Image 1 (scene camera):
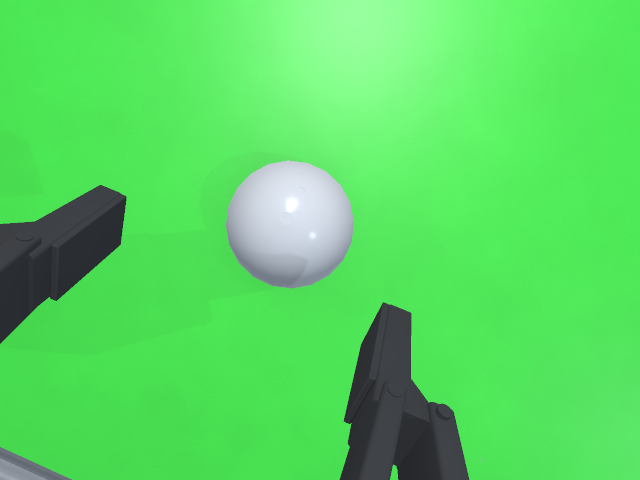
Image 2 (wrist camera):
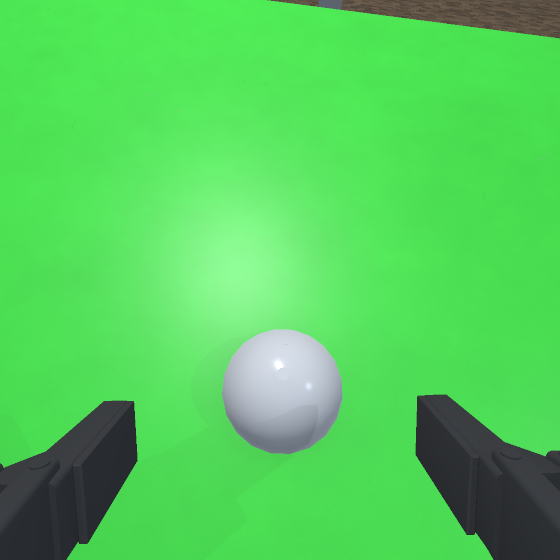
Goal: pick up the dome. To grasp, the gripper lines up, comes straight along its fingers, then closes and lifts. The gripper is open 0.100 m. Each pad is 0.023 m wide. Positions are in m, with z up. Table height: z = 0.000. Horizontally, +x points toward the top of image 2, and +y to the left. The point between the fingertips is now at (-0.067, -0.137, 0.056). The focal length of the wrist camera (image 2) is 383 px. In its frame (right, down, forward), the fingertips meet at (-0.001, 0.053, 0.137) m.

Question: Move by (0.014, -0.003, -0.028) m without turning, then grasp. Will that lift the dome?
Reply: No.
